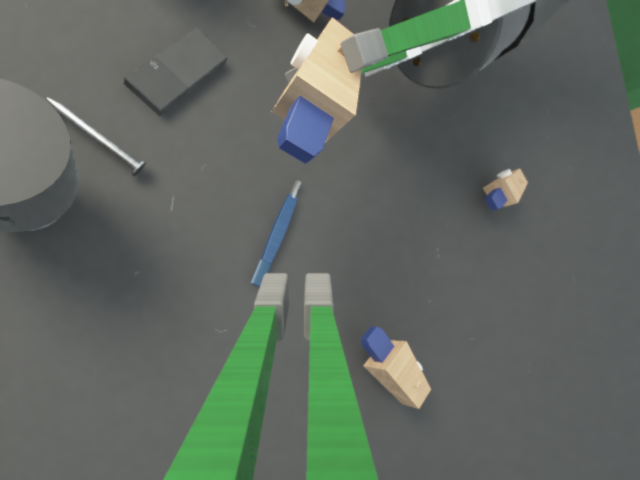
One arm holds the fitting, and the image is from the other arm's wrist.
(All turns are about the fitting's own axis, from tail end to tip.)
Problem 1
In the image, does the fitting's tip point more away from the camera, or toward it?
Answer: toward

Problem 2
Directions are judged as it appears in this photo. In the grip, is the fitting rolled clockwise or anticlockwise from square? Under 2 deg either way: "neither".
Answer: anticlockwise

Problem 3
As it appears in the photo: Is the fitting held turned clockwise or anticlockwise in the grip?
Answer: anticlockwise

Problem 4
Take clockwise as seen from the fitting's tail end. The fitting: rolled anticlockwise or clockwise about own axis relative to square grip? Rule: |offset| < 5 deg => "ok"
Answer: clockwise
